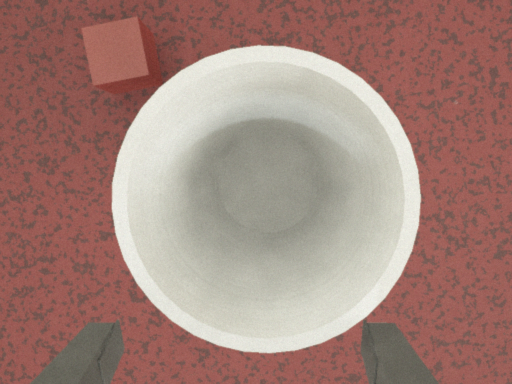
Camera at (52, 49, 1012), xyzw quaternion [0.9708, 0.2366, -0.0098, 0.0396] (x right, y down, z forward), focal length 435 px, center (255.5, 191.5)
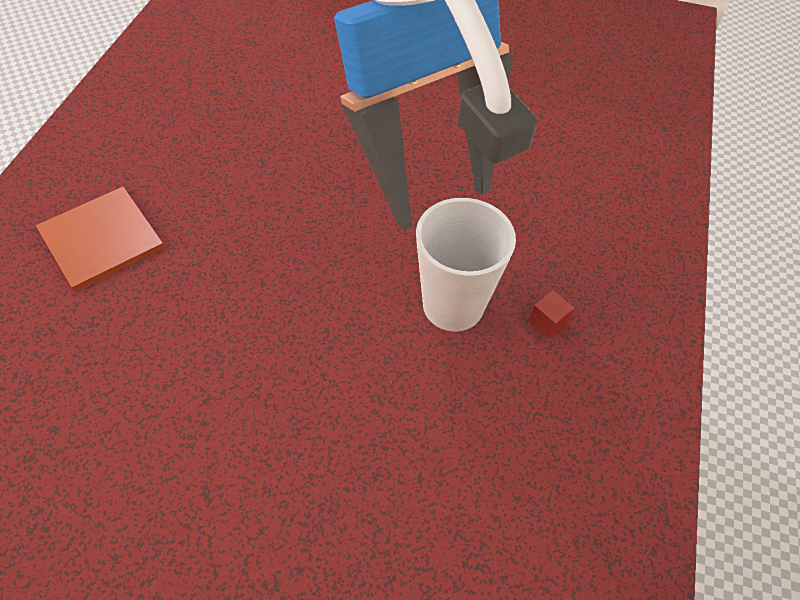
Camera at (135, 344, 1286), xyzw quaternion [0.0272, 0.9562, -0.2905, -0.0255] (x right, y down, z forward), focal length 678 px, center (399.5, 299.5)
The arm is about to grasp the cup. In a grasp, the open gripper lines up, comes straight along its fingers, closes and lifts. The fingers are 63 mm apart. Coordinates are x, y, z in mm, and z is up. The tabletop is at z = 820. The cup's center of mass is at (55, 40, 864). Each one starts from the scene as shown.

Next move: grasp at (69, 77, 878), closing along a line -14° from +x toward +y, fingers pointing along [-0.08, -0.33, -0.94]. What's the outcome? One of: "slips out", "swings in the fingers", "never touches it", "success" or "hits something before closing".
never touches it

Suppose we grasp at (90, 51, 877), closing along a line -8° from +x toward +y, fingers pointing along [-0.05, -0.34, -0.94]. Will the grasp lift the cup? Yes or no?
No

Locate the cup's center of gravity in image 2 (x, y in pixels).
(458, 274)
